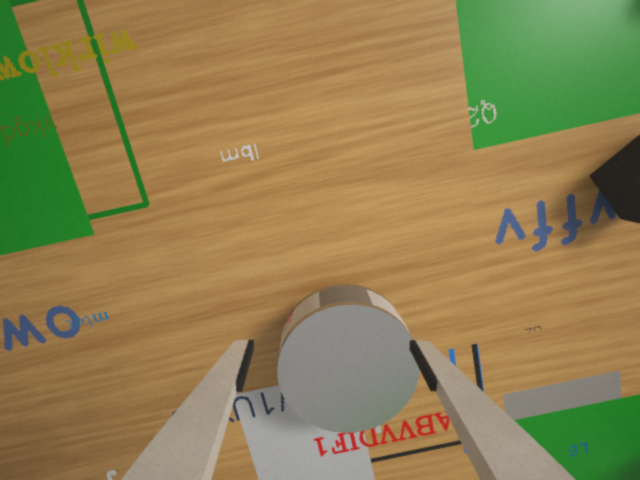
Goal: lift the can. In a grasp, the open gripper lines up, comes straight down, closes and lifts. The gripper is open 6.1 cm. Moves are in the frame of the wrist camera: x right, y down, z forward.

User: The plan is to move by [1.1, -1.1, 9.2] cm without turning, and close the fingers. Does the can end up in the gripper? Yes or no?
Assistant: No

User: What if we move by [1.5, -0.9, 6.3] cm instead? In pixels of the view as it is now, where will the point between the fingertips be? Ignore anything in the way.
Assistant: [356, 298]

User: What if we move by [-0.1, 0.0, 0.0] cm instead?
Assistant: [329, 343]
